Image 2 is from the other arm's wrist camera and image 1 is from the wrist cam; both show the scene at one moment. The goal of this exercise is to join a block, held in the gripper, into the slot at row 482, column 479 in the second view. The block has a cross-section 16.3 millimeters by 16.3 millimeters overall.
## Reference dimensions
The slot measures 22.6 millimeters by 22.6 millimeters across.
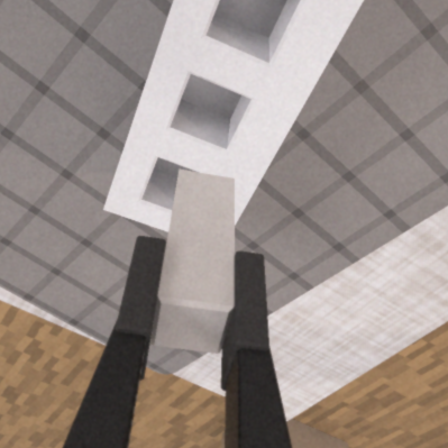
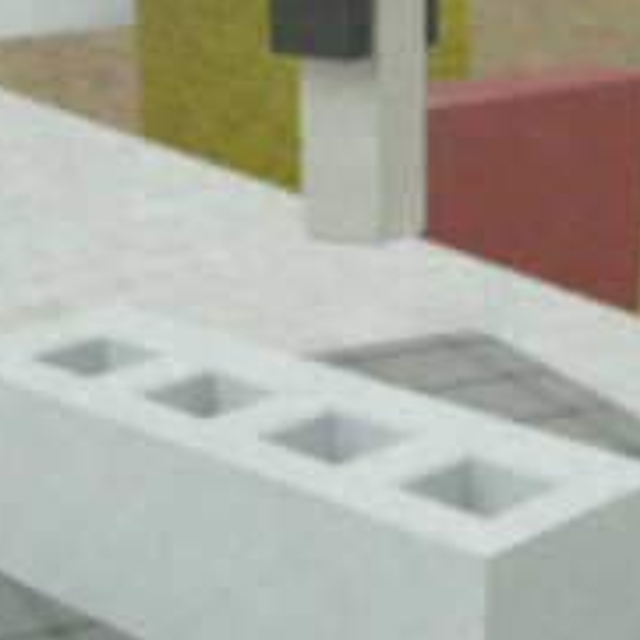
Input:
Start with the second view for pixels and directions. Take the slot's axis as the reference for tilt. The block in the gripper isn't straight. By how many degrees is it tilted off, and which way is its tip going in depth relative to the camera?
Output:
3°, tip toward the camera
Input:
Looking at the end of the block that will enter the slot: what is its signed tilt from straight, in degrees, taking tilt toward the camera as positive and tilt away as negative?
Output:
3°
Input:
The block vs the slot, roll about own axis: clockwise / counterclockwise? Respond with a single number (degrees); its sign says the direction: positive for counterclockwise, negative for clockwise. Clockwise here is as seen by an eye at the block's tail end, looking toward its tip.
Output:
+12
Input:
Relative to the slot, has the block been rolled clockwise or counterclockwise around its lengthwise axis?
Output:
counterclockwise
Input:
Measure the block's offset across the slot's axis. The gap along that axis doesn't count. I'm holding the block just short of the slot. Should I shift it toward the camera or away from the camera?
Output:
I should shift it toward the camera.
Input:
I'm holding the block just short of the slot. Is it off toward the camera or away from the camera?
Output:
It's off away from the camera.
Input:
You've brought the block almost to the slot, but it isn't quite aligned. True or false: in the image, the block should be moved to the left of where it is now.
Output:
False
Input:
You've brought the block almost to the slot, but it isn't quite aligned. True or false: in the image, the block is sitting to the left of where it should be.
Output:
True
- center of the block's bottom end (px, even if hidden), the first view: (202, 194)
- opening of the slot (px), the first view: (175, 190)
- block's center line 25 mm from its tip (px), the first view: (197, 250)
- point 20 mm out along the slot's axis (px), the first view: (168, 222)
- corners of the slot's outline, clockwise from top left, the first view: (157, 158), (212, 179), (192, 219), (140, 201)
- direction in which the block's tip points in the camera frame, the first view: [0.01, -0.60, 0.80]
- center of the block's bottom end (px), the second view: (364, 236)
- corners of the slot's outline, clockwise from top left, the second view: (391, 483), (472, 451), (566, 481), (486, 516)
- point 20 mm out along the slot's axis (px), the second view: (482, 379)
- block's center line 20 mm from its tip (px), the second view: (363, 127)
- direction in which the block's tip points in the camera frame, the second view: [0.01, 0.92, 0.38]
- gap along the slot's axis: 39.5 mm
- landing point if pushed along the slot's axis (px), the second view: (364, 434)
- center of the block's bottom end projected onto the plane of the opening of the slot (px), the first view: (213, 128)
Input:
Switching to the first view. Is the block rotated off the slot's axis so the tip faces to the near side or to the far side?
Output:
far side
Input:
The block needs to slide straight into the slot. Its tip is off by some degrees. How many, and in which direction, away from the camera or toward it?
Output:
2 degrees, away from the camera.
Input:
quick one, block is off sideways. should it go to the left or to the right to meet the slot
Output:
to the left
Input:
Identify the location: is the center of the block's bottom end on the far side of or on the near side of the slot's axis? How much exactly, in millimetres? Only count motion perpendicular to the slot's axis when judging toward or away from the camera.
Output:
near side, 31.2 mm
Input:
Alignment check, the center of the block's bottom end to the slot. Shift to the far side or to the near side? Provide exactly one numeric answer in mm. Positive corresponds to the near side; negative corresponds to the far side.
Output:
-31.2
